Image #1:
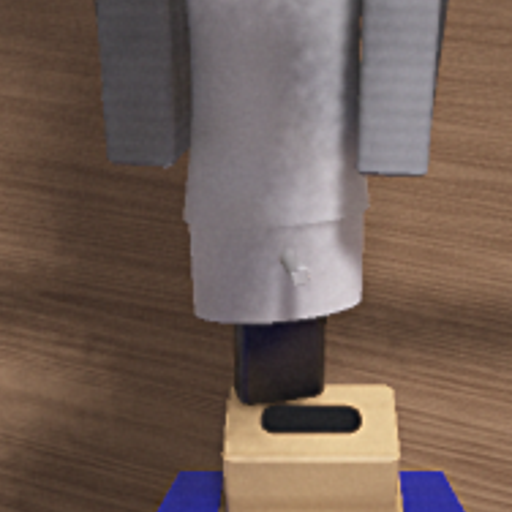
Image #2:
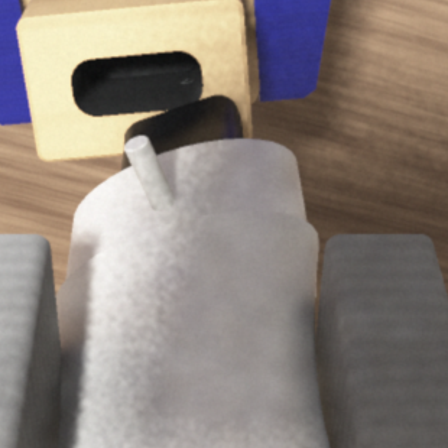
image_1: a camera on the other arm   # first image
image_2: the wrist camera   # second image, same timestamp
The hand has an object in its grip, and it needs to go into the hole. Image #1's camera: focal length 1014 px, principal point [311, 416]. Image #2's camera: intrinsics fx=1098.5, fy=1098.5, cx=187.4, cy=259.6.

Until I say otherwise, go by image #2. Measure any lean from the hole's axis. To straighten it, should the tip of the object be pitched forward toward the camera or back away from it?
The tip should be pitched back away from the camera.
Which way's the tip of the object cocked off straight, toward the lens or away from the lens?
Toward
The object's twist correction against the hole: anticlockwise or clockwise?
The twist correction is clockwise.
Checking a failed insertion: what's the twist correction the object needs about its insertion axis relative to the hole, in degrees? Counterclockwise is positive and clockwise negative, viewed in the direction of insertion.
-15°
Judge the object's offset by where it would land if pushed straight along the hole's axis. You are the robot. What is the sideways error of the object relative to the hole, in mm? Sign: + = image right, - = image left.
+4.5 mm
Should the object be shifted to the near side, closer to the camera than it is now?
Yes
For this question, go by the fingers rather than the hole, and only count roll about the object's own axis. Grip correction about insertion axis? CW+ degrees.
+21°
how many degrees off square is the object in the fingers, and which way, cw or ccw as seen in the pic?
21° ccw
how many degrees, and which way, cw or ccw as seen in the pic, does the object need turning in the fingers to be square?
21° cw
